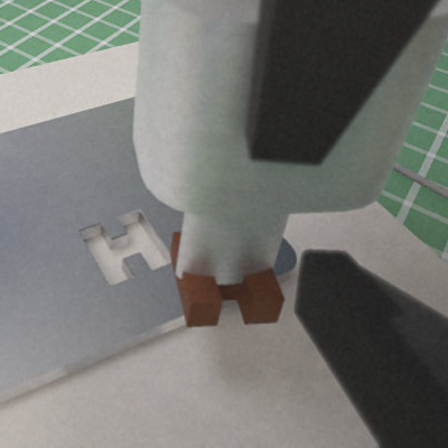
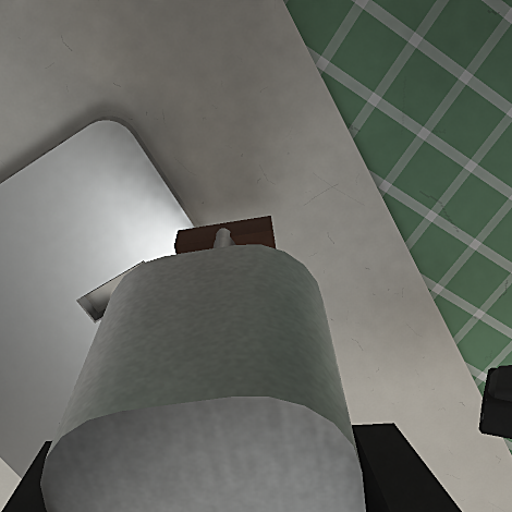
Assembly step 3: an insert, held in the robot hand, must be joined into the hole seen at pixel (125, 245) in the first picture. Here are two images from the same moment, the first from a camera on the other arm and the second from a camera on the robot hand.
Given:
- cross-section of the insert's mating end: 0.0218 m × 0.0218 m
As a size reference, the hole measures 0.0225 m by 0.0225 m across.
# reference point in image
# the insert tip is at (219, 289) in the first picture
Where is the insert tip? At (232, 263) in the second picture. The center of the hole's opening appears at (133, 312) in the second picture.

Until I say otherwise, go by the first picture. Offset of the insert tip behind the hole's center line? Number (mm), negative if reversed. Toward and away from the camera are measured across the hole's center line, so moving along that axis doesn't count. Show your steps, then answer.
The first picture: tip at (219, 289), hole at (125, 245)
The second picture: tip at (232, 263), hole at (133, 312)
Let g be the gap along the axis, d the offset away from the first picture's camera, and s the offset to the right in the first picture
s ≈ 27.9 mm
In the first picture it looks -7.8 mm out along the axis: 0.62 g + 0.78 d - 0.09 s = -7.8
In the second picture it looks 20.0 mm across the axis (right is positive): -0.99 d - 0.13 s = 20.0
Solving: g = 21.5 mm, d = -23.9 mm
Final answer: -23.9
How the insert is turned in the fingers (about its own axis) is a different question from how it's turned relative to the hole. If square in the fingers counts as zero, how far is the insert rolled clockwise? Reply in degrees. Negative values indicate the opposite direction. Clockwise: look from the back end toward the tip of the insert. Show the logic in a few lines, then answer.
Across its tip, its midline runs from (179, 291) to (260, 287)
Square in the fingers, that would run from (178, 286) to (261, 292)
So it's rolled about 8° anticlockwise
Final answer: -8
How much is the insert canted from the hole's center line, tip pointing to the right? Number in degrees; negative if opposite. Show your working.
Tip at (219, 289)
30 mm back along its center line: (238, 205)
If it were straight, that would be at (243, 210)
The difference has a component of 4.8 px to the left
At about 4.69 px/mm, that's 4.8 / 4.69 = 1.0 mm
Its back end leans asin(1.0 / 30) = 2° that way, so its tip points to the right
Final answer: +2
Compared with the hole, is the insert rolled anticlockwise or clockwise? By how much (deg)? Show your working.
Across its tip, its midline runs from (179, 291) to (260, 287)
Matched to the hole, that would run from (185, 303) to (253, 275)
So it's rolled about 21° clockwise
Final answer: Clockwise, 21°
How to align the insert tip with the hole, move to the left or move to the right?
Left
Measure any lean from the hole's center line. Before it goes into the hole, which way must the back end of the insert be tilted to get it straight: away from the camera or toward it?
The back end must be tilted 2° toward the camera.
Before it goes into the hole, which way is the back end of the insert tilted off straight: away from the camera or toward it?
The back end is tilted 2° away from the camera.
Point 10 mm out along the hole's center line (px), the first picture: (128, 224)
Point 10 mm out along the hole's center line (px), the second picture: (129, 329)
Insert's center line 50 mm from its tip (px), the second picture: (226, 387)
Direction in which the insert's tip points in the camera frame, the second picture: [0.02, -0.49, 0.87]
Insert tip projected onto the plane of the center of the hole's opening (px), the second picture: (230, 232)
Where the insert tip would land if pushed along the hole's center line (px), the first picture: (206, 334)
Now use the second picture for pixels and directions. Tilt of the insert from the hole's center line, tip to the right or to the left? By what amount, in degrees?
Right, 2°
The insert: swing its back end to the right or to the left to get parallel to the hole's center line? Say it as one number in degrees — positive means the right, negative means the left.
+2
